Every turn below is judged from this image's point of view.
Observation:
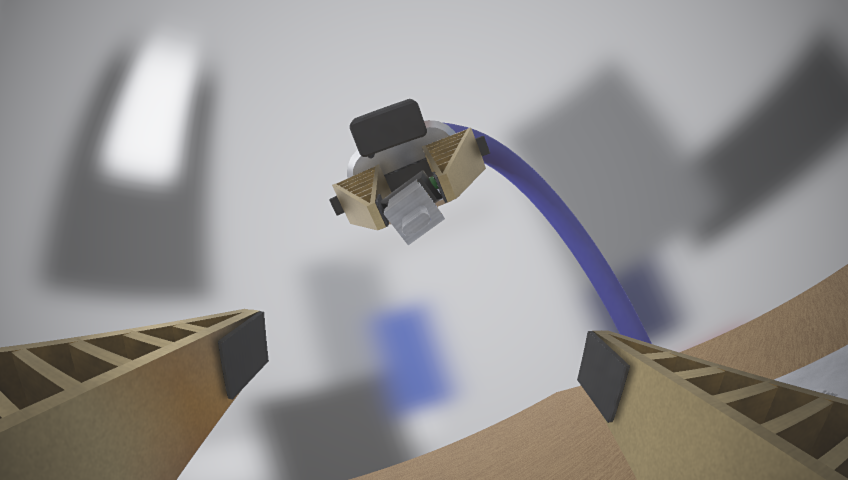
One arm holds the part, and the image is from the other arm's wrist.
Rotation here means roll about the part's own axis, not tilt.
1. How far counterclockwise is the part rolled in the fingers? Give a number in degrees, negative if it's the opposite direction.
14
